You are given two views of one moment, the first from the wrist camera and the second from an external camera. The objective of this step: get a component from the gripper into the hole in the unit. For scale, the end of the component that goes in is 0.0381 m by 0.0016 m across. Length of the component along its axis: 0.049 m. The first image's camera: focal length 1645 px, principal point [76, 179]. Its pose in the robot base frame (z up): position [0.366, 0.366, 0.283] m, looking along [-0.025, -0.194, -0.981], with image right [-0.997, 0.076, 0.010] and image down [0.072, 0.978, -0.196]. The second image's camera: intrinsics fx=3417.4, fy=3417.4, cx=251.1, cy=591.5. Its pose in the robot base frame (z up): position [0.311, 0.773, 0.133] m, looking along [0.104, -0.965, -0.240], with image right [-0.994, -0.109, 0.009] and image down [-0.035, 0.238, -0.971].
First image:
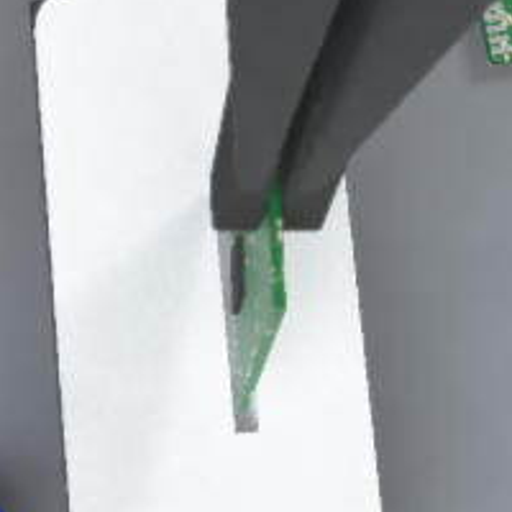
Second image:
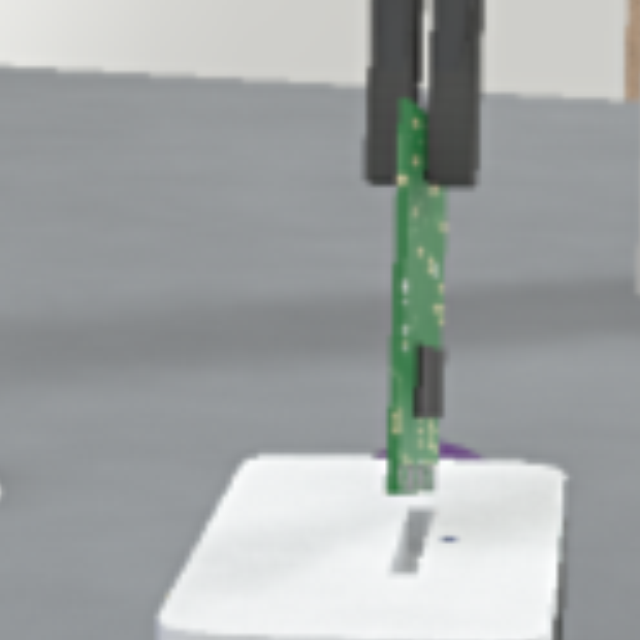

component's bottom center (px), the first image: [236, 288]
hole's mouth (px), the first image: [234, 300]
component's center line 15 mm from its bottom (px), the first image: [246, 254]
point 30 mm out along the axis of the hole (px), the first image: [257, 273]
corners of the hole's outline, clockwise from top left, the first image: [210, 173], [234, 171], [259, 431], [235, 433]
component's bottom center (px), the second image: [411, 494]
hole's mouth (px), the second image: [411, 539]
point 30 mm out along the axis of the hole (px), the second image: [416, 312]
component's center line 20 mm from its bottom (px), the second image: [417, 341]
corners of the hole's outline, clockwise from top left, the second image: [407, 506], [434, 507], [416, 575], [387, 574]
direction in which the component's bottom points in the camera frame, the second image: [-0.03, 1.00, 0.05]
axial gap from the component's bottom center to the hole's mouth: 5.8 mm
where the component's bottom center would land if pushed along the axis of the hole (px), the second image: [410, 537]
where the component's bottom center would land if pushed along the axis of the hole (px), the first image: [232, 293]
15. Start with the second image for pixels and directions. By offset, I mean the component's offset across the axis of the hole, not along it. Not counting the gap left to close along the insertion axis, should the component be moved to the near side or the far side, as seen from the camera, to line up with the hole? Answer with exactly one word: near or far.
near
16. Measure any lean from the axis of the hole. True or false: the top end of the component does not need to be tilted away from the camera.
True
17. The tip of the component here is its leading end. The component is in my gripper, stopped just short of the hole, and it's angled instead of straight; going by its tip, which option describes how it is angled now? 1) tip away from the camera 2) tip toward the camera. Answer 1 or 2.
2
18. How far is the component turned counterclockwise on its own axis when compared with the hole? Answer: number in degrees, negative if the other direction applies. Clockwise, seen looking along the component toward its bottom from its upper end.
-4.4
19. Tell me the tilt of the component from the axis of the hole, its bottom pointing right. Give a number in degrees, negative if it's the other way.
-0.9
